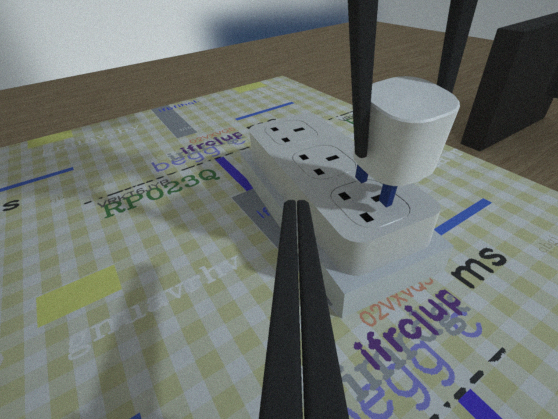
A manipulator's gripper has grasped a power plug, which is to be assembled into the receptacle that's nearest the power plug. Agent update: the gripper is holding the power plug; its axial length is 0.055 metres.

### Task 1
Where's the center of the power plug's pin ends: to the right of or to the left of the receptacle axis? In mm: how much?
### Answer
Right, 8 mm

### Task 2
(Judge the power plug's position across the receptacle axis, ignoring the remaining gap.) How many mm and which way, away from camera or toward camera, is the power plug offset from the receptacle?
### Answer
7 mm away from the camera.

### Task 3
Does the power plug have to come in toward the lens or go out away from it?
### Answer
in

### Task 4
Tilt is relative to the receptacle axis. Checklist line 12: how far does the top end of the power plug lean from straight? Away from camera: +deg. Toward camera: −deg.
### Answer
-7°

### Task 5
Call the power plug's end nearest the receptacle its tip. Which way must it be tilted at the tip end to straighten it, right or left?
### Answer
right

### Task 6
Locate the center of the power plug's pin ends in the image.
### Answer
[385, 185]

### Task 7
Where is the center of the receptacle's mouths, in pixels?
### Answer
[368, 201]

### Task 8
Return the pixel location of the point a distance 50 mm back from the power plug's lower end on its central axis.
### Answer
[407, 106]

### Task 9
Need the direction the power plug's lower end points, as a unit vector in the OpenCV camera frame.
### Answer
[0.03, 0.69, 0.72]

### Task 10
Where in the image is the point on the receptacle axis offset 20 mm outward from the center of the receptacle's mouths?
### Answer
[373, 172]

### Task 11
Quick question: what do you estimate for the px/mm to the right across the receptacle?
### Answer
1.8

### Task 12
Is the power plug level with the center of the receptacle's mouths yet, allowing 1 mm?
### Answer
No

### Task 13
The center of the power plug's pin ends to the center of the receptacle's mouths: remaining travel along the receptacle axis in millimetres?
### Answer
7 mm

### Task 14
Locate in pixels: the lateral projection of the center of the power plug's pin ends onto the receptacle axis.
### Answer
[370, 191]

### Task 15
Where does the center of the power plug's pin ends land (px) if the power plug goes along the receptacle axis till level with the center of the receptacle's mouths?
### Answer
[383, 196]
